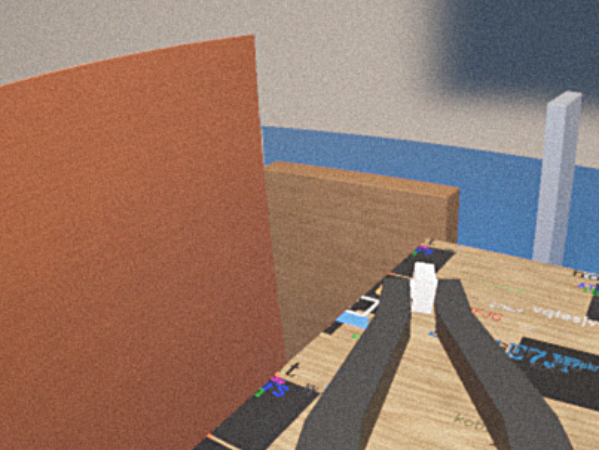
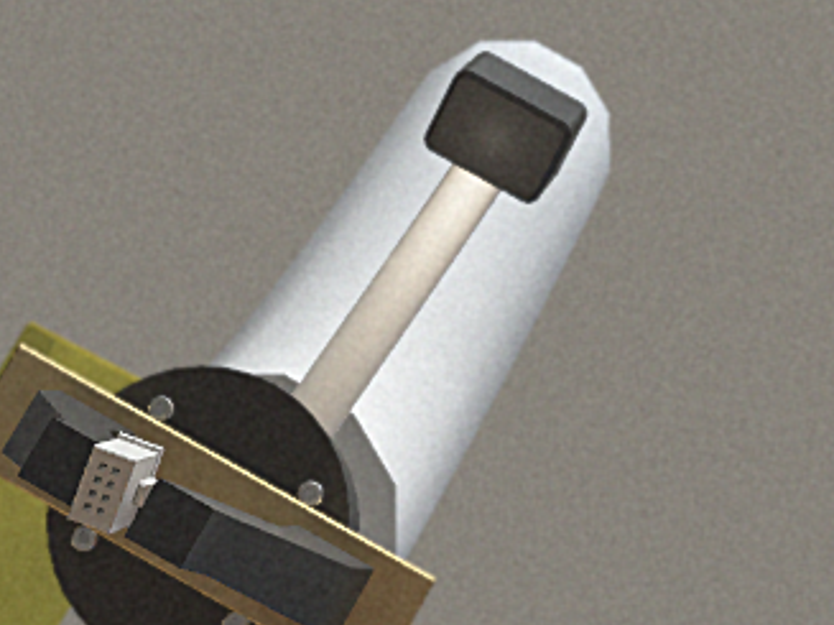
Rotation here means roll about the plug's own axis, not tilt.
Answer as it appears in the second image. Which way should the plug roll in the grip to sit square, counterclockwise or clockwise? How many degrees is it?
9° clockwise

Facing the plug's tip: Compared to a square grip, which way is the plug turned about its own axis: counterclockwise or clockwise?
counterclockwise

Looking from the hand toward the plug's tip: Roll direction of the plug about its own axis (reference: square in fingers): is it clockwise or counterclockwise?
clockwise

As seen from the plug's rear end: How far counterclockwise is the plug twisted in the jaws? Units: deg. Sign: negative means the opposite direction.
-9
